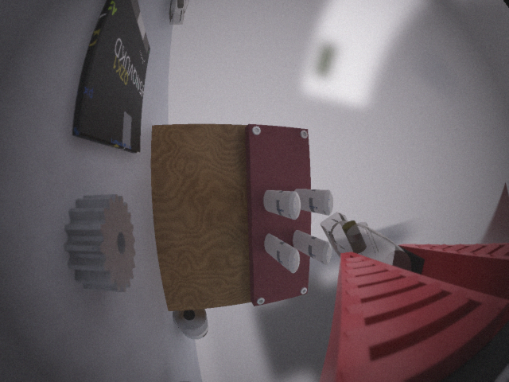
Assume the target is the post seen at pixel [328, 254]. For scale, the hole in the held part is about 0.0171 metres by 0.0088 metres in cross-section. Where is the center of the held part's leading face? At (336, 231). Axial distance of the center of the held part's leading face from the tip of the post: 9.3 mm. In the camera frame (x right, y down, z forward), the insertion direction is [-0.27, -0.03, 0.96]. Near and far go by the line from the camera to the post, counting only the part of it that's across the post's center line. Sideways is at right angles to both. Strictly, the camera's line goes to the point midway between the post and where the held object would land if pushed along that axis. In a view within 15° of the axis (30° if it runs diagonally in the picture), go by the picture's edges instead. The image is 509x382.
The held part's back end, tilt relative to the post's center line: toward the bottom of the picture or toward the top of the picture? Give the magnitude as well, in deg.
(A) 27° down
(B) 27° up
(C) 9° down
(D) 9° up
C
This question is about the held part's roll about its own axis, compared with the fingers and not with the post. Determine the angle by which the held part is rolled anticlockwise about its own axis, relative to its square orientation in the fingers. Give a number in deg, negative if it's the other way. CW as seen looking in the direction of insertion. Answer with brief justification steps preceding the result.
Across its leading end, its midline runs from (327, 237) to (344, 226)
Square in the fingers, that would run from (326, 232) to (345, 231)
So it's rolled about 30° anticlockwise
Final answer: 30
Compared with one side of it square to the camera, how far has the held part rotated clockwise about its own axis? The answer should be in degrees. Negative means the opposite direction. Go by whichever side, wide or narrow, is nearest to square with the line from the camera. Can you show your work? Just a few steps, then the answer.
Across its leading end, its midline runs from (327, 237) to (344, 226)
Square to the camera, that would run from (329, 240) to (342, 222)
So it's rolled about 24° clockwise
Final answer: 24
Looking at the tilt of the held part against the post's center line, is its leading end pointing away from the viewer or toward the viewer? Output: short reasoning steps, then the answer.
If it were straight, the held part would be seen about 43° from end-on
It's seen about 26° from end-on
Its back end leans 43 - 26 = 17° toward the viewer, so its leading end points away from the viewer
Final answer: Away
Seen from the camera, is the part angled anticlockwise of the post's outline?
Yes
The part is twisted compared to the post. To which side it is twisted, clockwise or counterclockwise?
Counterclockwise
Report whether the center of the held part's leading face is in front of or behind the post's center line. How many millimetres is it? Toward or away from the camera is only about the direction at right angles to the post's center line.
In front, 10.2 mm
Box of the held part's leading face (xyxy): [319, 211, 351, 251]
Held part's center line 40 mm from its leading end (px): (370, 256)
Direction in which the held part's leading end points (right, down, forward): [0.06, -0.06, 1.00]
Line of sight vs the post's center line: 44°
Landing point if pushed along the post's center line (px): (326, 229)
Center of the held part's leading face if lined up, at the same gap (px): (338, 259)
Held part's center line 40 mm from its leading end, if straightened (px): (393, 249)
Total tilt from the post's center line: 20°
